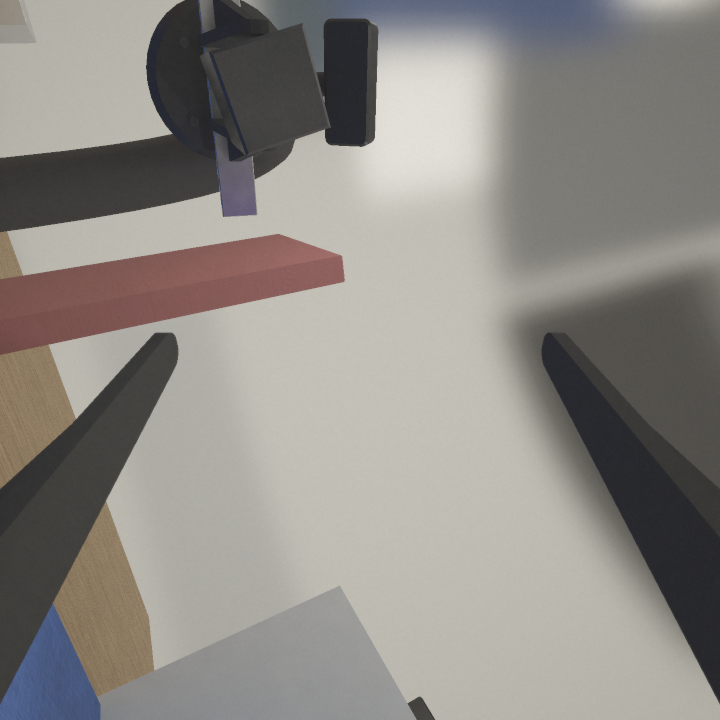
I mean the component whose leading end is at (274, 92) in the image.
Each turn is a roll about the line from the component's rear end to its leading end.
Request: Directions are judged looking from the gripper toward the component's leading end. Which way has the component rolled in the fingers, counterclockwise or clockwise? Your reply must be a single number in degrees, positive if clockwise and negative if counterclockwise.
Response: 16
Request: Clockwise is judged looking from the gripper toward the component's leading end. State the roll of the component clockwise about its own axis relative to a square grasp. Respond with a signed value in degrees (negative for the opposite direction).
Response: 16
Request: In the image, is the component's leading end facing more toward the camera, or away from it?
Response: toward
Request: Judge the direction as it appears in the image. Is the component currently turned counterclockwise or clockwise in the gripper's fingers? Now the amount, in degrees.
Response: counterclockwise, 16°
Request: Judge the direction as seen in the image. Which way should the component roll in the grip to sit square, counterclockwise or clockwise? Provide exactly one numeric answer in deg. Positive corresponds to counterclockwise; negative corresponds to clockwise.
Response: -16
